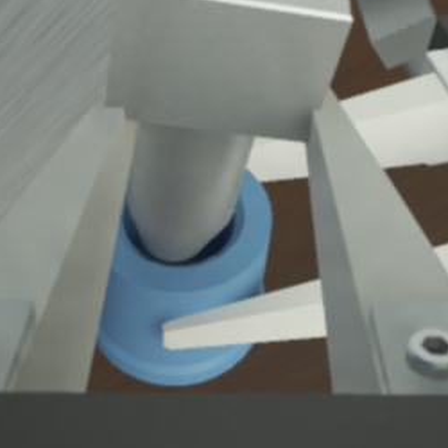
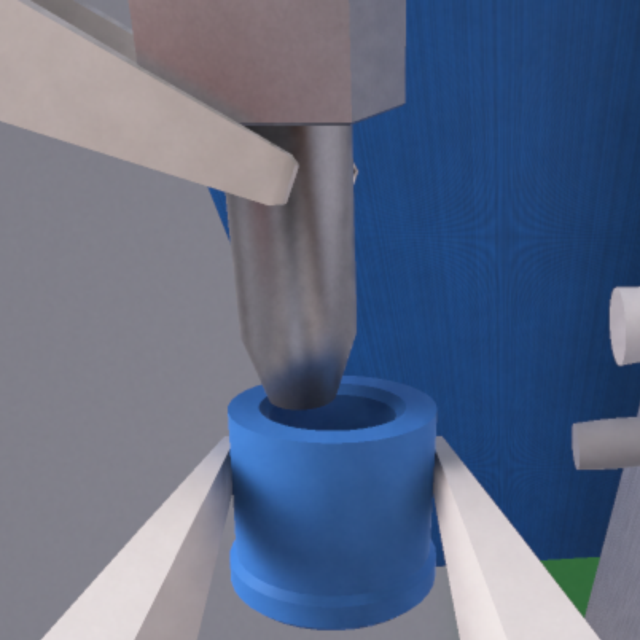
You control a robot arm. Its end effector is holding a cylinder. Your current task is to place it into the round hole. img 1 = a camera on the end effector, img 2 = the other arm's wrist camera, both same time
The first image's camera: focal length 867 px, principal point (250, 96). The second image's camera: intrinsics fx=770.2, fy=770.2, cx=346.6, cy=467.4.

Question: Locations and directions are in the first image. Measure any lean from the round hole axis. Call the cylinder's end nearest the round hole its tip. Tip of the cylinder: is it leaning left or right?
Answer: Left.

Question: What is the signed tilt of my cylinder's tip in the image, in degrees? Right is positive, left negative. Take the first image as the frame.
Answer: -6.3°

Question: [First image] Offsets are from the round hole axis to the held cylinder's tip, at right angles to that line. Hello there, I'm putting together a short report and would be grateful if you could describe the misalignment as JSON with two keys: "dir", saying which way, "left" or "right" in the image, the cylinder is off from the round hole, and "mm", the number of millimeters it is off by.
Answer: {"dir": "left", "mm": 1.5}

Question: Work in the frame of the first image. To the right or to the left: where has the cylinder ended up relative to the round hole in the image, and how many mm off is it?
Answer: To the left, 1.5 mm

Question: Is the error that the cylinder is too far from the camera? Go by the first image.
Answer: No
